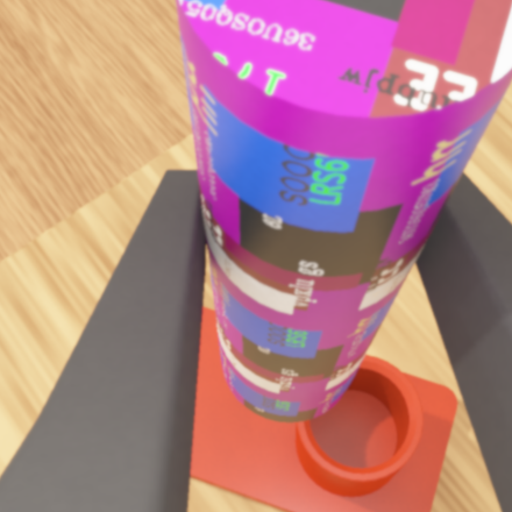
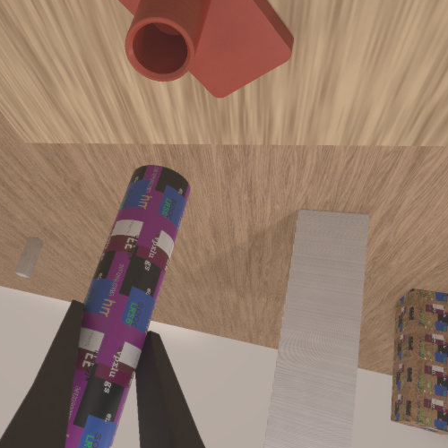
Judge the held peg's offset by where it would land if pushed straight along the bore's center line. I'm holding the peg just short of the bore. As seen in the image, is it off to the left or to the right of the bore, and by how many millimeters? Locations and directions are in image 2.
To the right, 22 mm

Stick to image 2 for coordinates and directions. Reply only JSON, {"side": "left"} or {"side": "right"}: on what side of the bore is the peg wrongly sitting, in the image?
{"side": "right"}

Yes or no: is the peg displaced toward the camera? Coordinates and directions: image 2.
No

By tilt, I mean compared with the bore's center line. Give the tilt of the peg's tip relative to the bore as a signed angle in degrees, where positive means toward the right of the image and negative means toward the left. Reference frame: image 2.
+2°

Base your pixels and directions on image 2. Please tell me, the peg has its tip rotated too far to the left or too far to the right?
Too far to the right.

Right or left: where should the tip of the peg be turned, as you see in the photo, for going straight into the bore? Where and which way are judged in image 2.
left
